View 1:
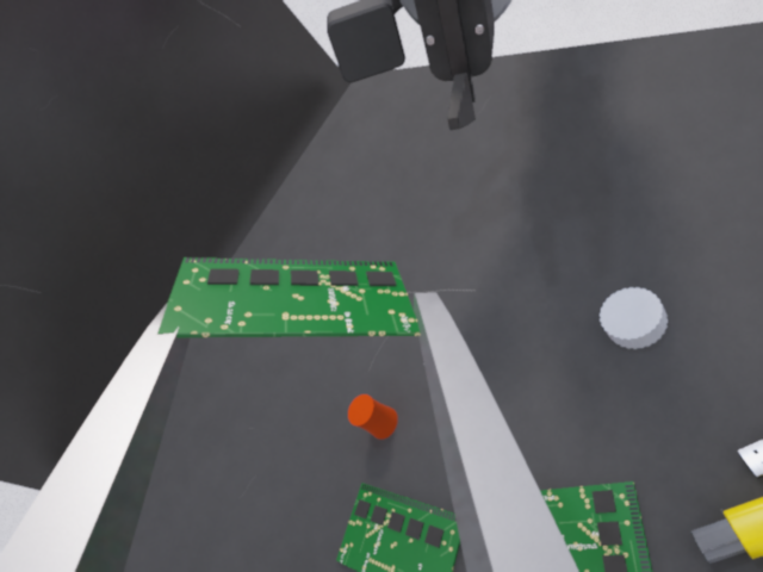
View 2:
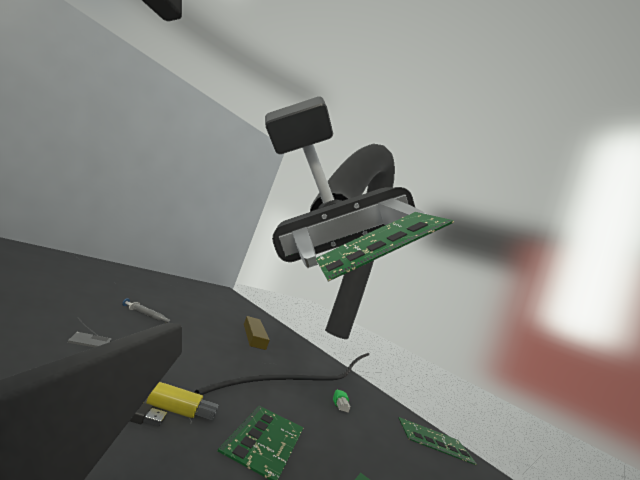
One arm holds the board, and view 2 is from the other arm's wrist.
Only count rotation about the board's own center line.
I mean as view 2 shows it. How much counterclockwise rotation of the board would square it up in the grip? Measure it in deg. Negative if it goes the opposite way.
-5

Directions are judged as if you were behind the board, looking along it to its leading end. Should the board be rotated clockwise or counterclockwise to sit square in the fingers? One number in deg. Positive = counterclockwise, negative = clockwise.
5

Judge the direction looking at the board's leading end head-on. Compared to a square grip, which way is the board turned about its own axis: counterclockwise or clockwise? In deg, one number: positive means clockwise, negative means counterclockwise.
-5
